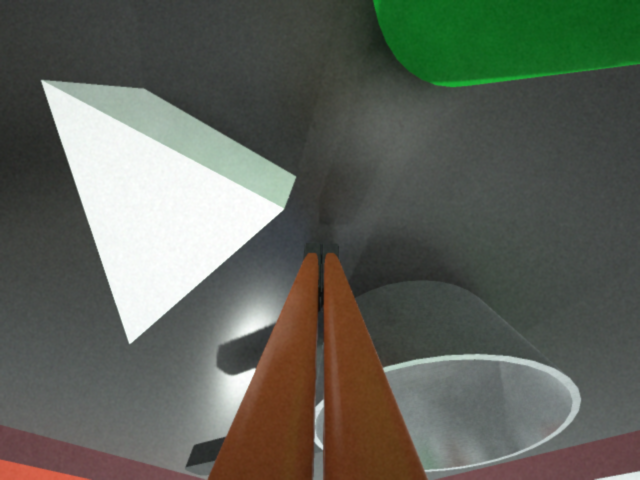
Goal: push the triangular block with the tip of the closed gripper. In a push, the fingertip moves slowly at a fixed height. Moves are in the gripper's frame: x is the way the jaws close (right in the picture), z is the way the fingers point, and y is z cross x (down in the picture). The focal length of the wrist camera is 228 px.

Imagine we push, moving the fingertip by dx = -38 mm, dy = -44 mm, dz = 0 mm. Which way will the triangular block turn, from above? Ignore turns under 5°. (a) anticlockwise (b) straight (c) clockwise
a

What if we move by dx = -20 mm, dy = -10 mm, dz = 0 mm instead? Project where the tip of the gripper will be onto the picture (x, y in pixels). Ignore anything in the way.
[282, 239]

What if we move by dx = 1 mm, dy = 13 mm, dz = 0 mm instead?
[322, 273]

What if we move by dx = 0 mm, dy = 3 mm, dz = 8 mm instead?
[321, 251]

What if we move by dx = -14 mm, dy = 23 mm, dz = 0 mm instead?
[297, 286]
